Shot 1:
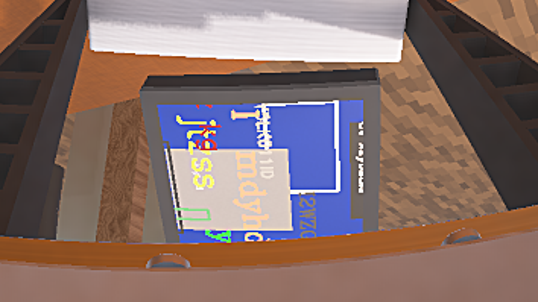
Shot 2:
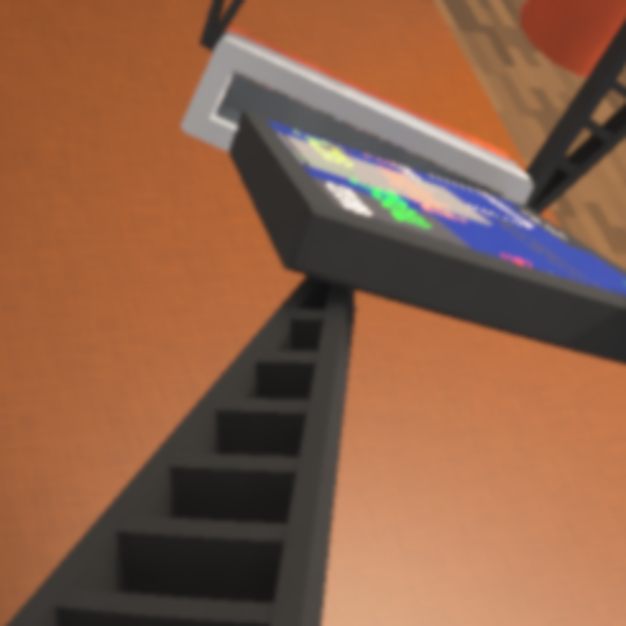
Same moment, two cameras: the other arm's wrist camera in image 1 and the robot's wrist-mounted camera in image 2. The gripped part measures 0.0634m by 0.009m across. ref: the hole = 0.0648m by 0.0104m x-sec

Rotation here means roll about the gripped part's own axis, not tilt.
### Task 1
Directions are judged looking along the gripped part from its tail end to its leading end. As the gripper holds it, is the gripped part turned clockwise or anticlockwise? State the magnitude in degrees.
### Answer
20.7° clockwise

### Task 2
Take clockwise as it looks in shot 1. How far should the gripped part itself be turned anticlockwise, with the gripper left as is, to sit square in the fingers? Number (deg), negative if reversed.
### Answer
-20.7
